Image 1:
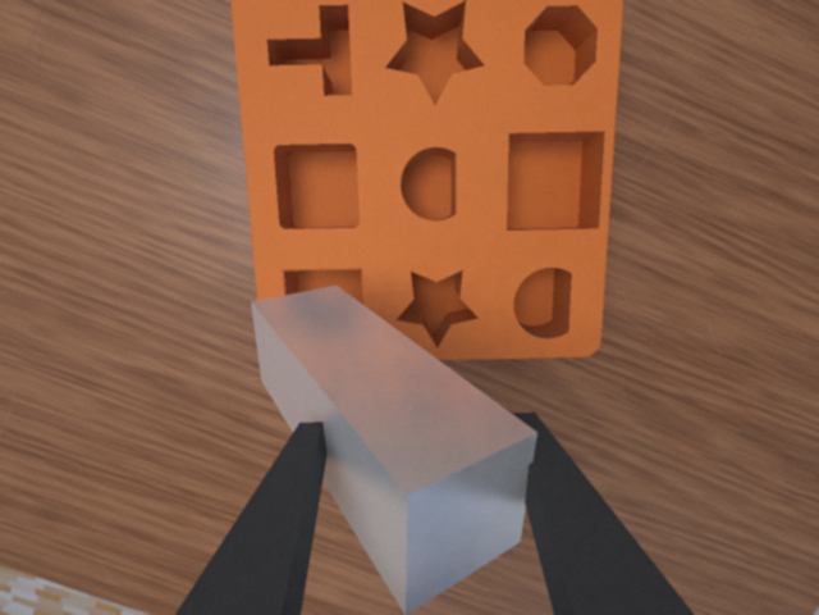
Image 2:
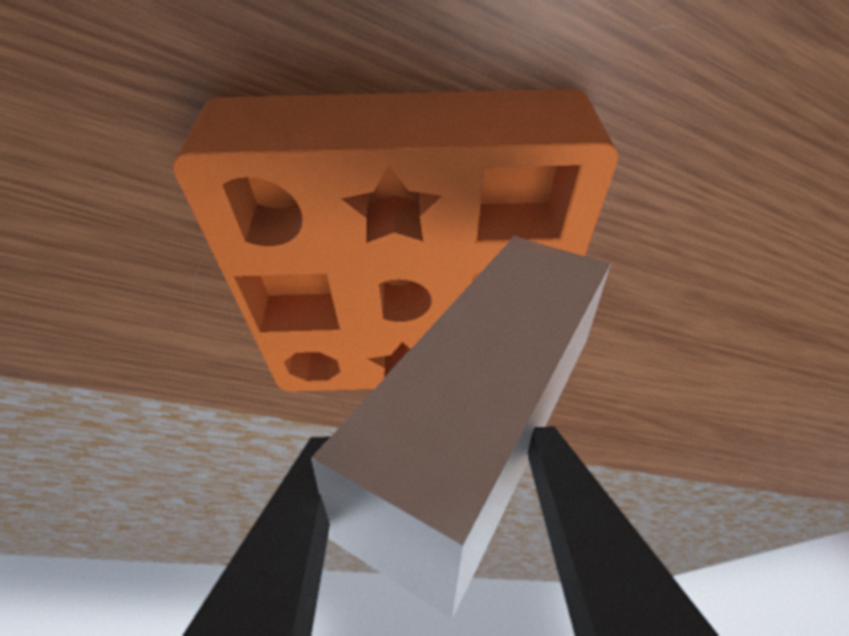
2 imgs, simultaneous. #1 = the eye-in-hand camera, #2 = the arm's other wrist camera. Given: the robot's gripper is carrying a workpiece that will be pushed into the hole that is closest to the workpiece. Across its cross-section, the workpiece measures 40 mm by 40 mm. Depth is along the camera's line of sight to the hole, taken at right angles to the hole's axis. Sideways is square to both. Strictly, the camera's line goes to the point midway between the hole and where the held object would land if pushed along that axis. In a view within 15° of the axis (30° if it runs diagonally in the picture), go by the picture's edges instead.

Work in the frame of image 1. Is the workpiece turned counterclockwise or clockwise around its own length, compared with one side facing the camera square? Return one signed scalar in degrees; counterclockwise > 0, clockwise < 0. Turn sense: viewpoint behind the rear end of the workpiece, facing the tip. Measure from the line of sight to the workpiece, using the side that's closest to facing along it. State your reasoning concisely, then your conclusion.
Across its tip, its midline runs from (256, 343) to (338, 323)
Square to the camera, that would run from (265, 361) to (331, 304)
So it's rolled about 32° clockwise
Answer: -32

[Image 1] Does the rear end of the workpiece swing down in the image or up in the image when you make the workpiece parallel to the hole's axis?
up

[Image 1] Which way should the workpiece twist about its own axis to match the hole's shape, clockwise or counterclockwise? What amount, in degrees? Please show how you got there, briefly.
Across its tip, its midline runs from (256, 343) to (338, 323)
Matched to the hole, that would run from (256, 342) to (338, 324)
So it's rolled about 1° counterclockwise
Answer: clockwise, 1°

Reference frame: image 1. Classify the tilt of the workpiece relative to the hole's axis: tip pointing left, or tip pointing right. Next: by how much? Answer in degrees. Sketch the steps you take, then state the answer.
Tip at (299, 332)
50 mm back along its center line: (344, 382)
If it were straight, that would be at (266, 368)
The difference has a component of 71.7 px right
At about 2.67 px/mm, that's 71.7 / 2.67 = 26.9 mm
Its rear end leans asin(26.9 / 50) = 33° that way, so its tip points left
Answer: left, 33°
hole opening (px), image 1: (324, 308)
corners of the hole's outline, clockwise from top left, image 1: (283, 271), (360, 269), (364, 344), (289, 345)
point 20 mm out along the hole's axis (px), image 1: (317, 315)
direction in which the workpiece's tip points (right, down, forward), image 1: [-0.54, -0.34, 0.77]
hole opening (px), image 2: (525, 207)
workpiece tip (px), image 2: (550, 289)
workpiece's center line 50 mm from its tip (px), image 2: (505, 358)
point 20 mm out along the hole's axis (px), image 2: (532, 233)
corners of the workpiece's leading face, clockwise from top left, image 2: (513, 235), (610, 263), (586, 340), (501, 311)
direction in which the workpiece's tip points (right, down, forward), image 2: [0.51, -0.53, 0.68]
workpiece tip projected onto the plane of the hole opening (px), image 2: (528, 206)
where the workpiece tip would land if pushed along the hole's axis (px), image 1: (322, 308)

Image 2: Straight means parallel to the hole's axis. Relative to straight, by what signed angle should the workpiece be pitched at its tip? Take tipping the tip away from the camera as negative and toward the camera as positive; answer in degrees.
+24°

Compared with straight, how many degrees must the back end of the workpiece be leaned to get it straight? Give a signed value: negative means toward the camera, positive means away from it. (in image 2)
+24°

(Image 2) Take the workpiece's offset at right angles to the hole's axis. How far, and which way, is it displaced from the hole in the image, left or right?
1.3 mm right

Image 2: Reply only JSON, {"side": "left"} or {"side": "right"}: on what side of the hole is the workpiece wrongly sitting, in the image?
{"side": "right"}
